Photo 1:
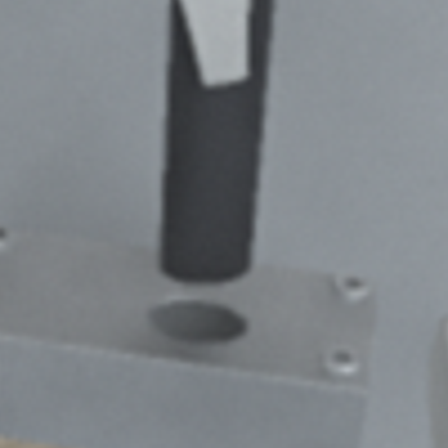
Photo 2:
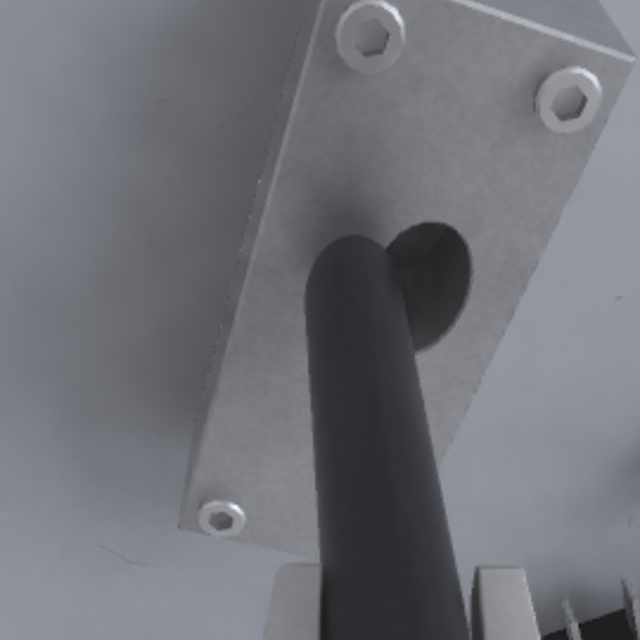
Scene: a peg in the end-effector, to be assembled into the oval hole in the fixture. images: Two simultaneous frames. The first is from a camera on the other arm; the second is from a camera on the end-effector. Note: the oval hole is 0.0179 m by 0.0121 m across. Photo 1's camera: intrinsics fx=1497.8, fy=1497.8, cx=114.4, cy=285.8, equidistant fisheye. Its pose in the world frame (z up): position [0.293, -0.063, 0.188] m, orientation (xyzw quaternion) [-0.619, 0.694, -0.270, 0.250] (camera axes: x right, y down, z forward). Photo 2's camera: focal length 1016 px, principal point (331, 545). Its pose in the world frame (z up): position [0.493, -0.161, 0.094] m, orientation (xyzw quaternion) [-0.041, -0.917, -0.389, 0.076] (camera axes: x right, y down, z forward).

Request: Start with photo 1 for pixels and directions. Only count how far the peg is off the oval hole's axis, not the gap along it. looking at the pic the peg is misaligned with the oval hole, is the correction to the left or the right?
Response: to the left
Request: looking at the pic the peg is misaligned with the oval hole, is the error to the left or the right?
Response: to the right
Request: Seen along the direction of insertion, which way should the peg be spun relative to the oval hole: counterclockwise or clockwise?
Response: It should be spun clockwise.
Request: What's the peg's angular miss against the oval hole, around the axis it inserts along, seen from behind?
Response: 18 degrees counterclockwise
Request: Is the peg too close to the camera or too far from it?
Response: Too far
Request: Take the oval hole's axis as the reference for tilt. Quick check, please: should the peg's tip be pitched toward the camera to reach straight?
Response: Yes
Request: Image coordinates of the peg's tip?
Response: (205, 267)
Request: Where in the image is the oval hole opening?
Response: (197, 319)
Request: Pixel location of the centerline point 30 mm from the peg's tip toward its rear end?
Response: (214, 127)
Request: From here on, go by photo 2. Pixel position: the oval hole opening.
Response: (415, 293)
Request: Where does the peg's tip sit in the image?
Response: (352, 301)
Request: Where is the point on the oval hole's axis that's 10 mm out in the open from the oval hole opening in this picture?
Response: (421, 337)
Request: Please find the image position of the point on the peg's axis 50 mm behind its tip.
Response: (394, 629)
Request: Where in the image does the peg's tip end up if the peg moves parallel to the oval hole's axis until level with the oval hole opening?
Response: (352, 276)
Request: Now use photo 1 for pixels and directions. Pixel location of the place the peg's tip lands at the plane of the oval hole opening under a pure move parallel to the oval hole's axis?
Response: (203, 293)
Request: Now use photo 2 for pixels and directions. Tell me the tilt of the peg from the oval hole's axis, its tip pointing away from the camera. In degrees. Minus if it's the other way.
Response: -1
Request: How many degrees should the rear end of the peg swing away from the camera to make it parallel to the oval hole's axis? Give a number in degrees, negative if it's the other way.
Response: -1
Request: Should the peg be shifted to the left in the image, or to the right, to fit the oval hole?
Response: It should be shifted to the right.
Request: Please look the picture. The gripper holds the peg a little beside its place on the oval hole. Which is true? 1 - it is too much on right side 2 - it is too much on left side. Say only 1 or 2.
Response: 2
